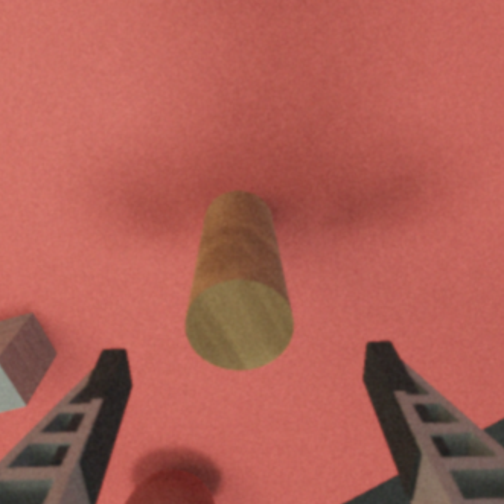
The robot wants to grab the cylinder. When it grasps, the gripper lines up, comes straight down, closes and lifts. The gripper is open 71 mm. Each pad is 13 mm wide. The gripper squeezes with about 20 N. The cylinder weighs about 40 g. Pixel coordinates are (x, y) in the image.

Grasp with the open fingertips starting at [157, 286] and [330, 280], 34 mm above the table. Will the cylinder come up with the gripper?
Yes
